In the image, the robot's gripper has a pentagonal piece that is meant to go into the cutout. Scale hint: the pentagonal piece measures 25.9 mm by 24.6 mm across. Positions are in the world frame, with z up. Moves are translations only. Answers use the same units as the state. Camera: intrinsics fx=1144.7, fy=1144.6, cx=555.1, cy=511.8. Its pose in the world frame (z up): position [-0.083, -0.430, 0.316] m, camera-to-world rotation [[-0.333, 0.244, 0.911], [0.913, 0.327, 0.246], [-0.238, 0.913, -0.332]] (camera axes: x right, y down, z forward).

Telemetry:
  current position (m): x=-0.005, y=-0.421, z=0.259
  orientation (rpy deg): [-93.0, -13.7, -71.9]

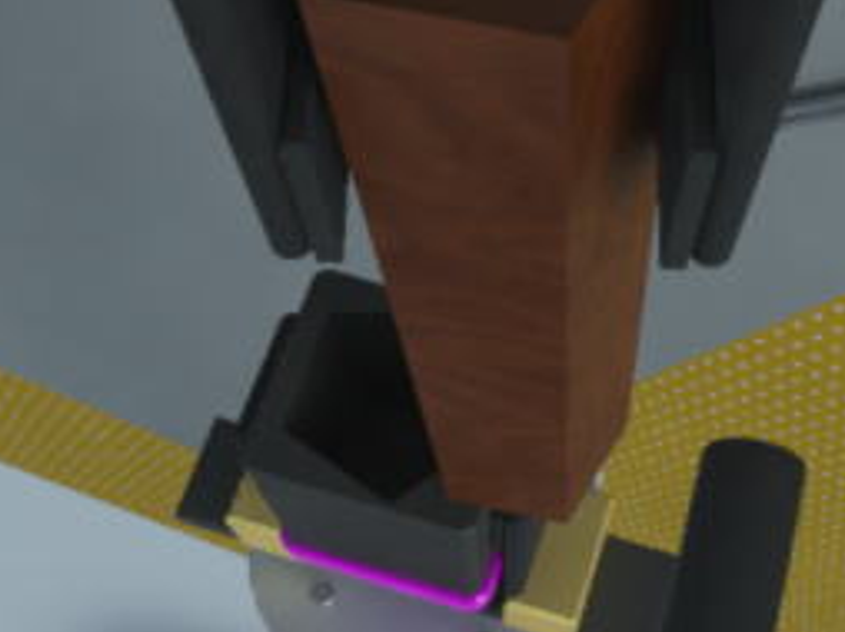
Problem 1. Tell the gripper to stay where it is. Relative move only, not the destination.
x=0.000, y=0.000, z=0.000
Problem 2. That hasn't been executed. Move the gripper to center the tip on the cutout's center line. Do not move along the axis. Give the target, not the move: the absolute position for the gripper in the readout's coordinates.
x=0.001, y=-0.439, z=0.258
